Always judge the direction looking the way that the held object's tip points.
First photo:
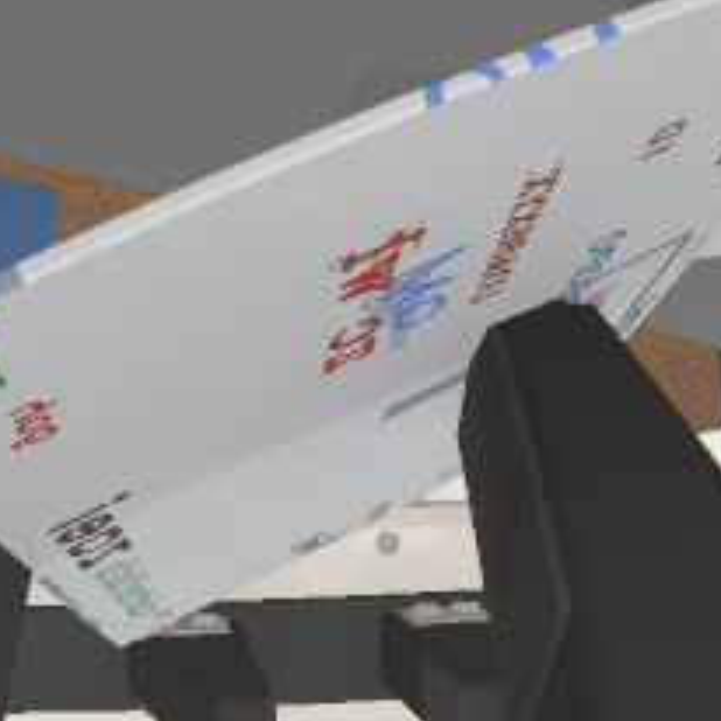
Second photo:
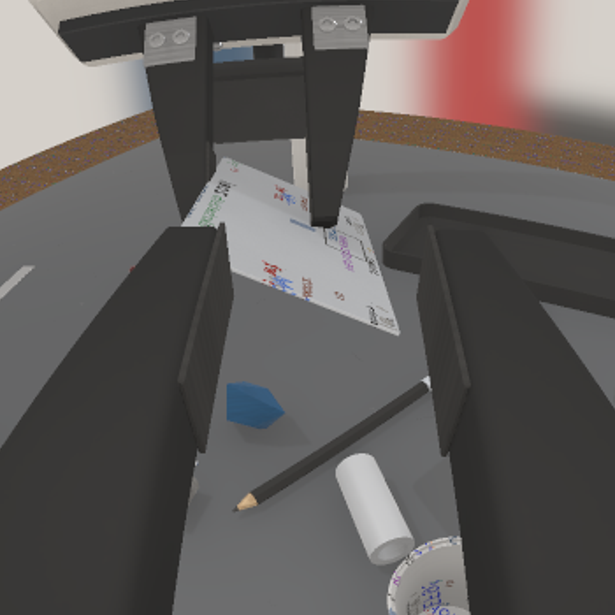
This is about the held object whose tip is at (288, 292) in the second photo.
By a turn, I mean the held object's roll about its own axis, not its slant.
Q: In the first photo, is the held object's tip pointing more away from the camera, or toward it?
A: away
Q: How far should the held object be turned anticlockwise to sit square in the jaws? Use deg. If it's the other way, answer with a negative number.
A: -28
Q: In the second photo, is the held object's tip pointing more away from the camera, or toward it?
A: toward
